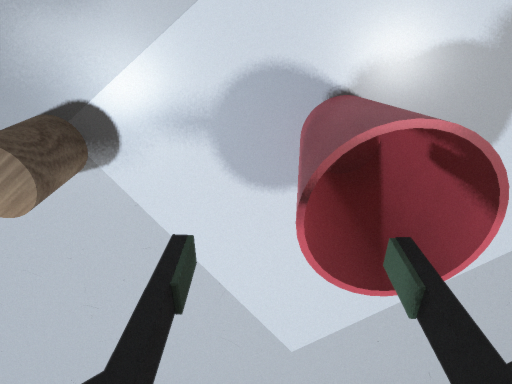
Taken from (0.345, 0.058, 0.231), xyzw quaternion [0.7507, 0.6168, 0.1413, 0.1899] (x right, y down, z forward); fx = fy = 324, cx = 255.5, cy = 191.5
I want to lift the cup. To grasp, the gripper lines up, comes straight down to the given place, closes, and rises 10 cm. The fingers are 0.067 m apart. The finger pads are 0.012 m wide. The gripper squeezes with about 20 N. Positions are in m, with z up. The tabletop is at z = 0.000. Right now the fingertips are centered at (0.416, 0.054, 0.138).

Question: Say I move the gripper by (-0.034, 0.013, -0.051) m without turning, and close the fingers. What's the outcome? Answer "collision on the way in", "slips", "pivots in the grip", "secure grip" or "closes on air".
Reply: collision on the way in

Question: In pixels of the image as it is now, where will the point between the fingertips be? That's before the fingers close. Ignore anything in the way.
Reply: (299, 112)

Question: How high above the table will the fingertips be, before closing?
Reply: 0.088 m
